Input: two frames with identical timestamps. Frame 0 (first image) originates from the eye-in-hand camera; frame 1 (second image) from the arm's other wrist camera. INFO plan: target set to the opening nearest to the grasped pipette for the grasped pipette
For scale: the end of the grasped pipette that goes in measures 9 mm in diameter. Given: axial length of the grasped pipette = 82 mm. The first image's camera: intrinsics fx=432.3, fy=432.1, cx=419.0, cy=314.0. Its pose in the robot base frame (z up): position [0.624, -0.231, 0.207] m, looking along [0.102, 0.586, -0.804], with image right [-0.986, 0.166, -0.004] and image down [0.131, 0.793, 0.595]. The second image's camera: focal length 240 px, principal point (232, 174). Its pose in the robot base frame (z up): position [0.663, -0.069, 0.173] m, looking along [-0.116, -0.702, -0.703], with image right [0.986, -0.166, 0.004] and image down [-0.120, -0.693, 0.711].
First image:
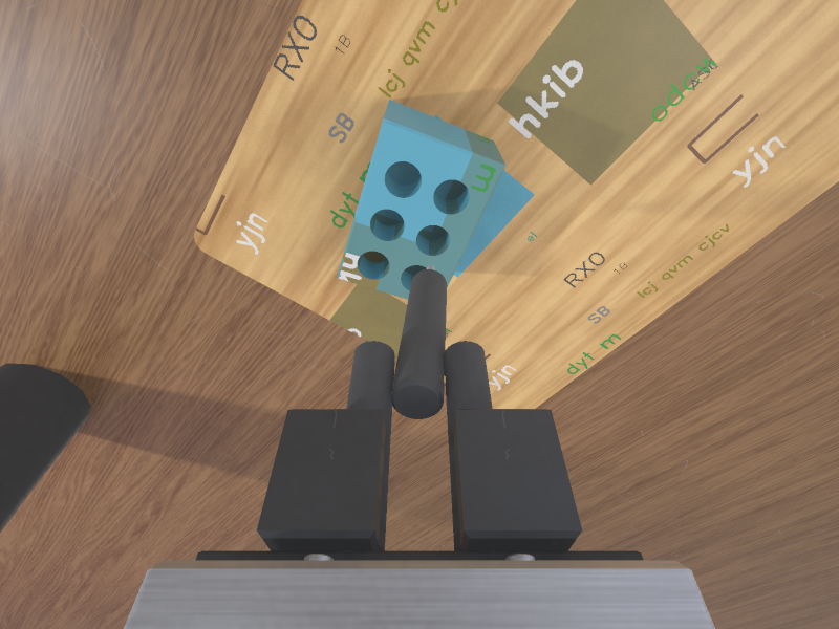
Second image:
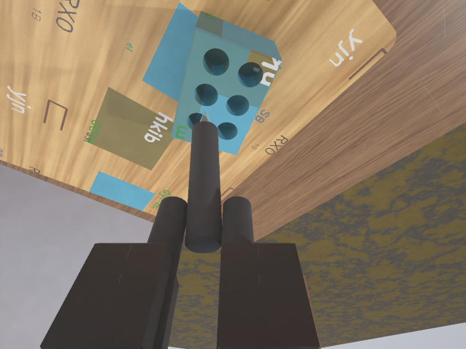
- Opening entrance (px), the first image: (433, 240)
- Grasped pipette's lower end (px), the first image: (431, 266)
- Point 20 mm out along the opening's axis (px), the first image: (434, 262)
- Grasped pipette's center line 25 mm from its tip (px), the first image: (428, 295)
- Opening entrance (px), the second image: (206, 95)
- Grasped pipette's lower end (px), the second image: (205, 112)
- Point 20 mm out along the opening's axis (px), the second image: (203, 111)
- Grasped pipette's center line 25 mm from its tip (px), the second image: (205, 141)
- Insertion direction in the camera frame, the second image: [0.00, -0.71, 0.70]
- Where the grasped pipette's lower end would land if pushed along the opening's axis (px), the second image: (207, 94)
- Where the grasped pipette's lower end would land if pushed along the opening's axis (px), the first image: (430, 242)

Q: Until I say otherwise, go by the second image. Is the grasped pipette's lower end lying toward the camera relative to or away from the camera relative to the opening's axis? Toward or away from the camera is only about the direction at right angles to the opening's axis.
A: Toward

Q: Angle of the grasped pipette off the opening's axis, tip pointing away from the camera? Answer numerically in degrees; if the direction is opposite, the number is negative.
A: -3.9

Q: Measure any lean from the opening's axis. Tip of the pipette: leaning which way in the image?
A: Left
